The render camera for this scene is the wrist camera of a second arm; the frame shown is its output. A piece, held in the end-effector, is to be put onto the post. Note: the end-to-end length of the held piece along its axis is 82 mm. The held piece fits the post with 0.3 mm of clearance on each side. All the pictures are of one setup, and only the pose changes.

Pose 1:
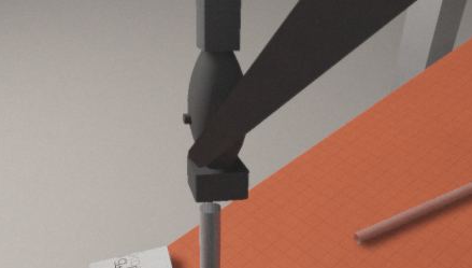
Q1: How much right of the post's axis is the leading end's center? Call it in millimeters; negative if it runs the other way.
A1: 1.9
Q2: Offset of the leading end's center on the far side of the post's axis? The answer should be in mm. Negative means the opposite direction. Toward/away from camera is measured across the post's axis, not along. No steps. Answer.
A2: 2.0
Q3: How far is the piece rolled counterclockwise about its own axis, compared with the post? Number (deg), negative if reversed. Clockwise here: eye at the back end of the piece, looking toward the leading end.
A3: 10
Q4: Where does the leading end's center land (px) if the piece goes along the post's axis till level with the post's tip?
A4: [216, 205]

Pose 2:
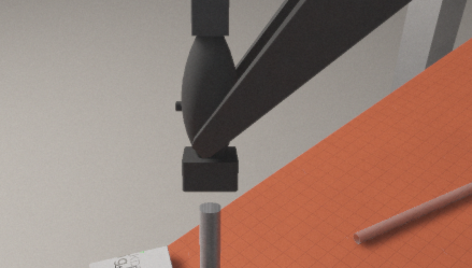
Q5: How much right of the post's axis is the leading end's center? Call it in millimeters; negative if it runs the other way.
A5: 0.0
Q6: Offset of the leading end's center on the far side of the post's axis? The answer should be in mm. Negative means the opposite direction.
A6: 0.0
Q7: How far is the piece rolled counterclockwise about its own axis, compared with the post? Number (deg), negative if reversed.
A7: 0
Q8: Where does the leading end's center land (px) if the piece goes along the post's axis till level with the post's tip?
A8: [210, 207]

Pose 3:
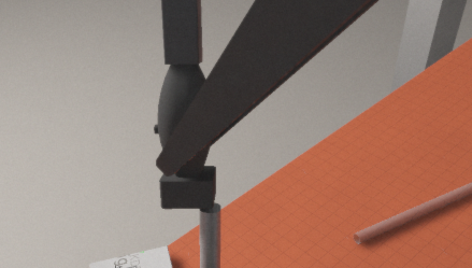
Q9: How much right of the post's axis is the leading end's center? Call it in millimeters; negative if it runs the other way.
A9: -6.0
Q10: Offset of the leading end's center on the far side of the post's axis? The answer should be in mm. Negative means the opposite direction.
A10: 4.8
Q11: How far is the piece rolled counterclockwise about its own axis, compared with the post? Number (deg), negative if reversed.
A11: -4
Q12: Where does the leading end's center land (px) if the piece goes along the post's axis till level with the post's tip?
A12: [190, 202]

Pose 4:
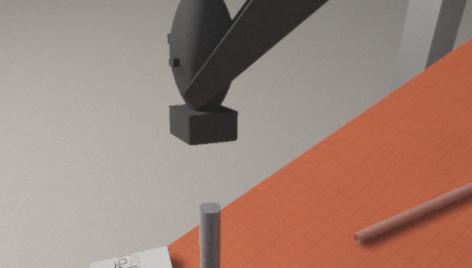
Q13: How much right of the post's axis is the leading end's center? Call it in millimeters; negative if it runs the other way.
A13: -2.1
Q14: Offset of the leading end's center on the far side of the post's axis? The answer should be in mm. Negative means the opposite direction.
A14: 10.7
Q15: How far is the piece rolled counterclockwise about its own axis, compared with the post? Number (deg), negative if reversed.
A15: 24
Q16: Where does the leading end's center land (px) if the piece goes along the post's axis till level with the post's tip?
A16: [203, 195]
